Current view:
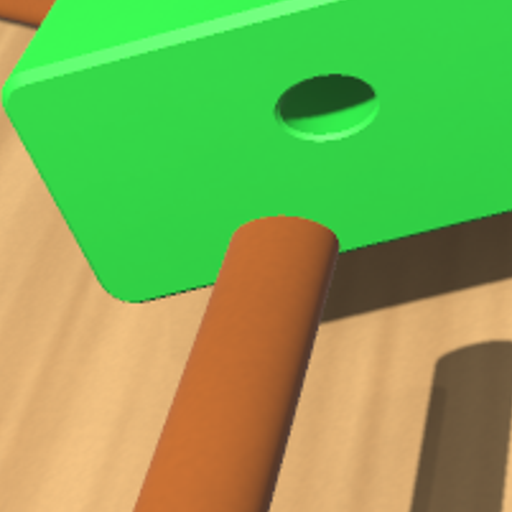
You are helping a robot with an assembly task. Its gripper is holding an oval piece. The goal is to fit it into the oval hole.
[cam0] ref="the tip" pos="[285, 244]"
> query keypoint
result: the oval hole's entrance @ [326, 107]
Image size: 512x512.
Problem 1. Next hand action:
Roll the oval piece 16 deg anticlockwise, as seen from its back end. Then slide it straight in.
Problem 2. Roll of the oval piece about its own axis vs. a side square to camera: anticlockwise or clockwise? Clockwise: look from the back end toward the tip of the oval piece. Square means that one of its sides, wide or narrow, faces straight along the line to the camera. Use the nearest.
anticlockwise
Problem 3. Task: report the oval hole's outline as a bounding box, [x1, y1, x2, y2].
[278, 78, 375, 137]
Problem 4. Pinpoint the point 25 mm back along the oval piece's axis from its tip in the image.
[211, 480]
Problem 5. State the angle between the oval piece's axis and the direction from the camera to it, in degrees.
40 deg
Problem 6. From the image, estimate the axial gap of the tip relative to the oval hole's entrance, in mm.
19 mm
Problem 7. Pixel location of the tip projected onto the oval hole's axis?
[284, 244]
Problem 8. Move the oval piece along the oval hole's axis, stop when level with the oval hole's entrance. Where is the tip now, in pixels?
[327, 108]
